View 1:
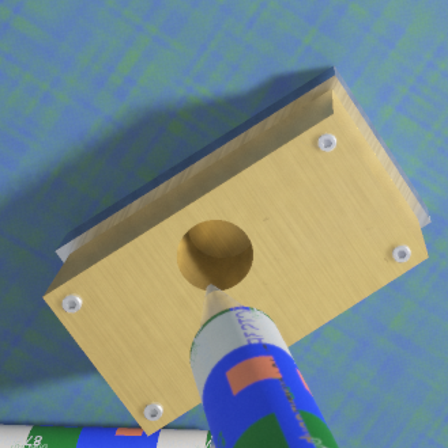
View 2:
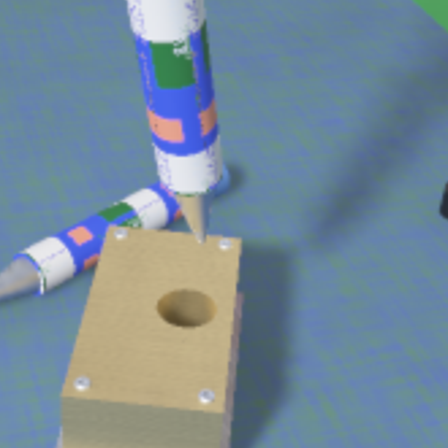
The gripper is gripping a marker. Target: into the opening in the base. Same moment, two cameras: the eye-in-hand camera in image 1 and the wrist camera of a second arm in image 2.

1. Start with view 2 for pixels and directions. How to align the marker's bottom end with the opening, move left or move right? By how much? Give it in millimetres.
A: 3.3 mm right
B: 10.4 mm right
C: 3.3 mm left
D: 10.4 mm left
C

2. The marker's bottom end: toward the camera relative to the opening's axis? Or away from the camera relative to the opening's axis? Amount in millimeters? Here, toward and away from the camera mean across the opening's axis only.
toward, 5.1 mm

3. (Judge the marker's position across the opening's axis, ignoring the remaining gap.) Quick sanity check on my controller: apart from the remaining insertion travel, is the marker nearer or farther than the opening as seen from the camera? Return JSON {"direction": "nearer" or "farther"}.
{"direction": "nearer"}

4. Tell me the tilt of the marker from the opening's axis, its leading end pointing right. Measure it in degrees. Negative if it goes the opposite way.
9

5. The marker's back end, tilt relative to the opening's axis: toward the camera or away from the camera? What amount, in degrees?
toward, 13 degrees
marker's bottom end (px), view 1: [210, 288]
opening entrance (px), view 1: [215, 255]
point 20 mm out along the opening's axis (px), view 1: [206, 289]
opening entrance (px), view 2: [186, 308]
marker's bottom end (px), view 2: [201, 241]
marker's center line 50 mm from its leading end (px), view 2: [183, 121]
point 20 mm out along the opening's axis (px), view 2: [190, 260]
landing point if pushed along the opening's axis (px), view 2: [196, 318]
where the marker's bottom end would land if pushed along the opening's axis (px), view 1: [223, 235]
